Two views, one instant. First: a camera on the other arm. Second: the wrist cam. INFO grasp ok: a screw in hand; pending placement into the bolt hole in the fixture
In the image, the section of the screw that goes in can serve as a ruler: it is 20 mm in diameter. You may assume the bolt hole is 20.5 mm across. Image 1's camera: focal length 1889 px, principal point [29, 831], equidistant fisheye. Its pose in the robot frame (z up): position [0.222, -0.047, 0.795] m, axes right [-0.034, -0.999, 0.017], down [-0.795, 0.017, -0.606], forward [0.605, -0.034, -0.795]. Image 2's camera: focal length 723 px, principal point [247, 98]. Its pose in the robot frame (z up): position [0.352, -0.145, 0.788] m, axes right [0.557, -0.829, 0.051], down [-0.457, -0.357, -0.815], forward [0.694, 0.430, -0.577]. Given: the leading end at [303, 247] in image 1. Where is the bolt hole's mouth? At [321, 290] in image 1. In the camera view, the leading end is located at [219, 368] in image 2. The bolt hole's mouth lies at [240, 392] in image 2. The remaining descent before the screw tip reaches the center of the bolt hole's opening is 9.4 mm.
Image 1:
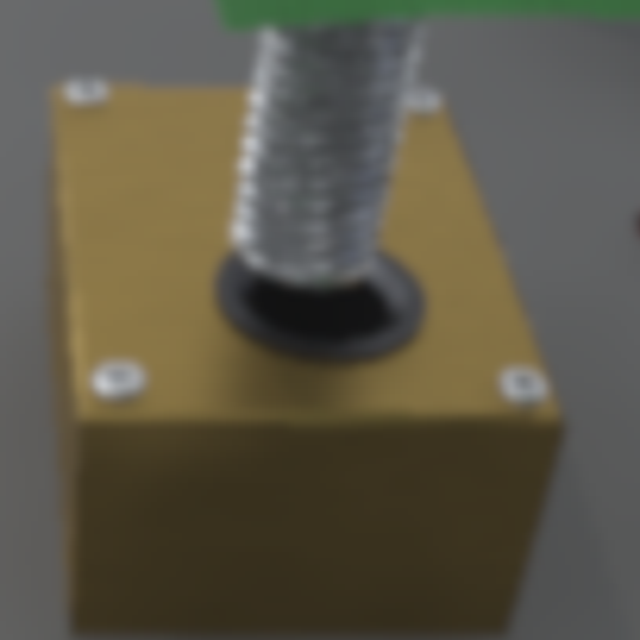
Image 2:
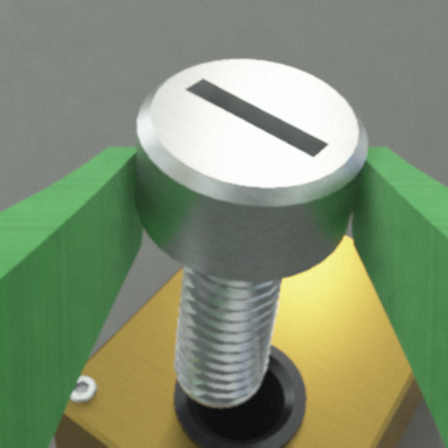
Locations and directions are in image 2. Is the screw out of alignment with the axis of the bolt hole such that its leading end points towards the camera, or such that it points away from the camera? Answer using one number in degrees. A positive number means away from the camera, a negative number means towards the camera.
-0.3
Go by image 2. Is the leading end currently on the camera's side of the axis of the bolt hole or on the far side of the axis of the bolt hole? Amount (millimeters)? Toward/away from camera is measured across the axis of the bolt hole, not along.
camera's side, 0.5 mm
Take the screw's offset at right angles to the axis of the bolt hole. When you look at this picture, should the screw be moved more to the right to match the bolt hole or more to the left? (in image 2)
right
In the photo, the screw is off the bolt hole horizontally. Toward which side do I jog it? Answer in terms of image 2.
The right side
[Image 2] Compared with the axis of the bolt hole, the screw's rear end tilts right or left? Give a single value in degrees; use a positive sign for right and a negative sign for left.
3.1
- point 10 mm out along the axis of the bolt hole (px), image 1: [329, 232]
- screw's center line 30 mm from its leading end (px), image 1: [338, 53]
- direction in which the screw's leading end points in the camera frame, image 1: [-0.06, 0.63, 0.77]
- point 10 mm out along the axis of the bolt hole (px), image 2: [242, 365]
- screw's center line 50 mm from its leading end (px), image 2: [243, 200]
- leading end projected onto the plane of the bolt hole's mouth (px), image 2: [218, 393]
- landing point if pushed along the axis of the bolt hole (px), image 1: [296, 302]
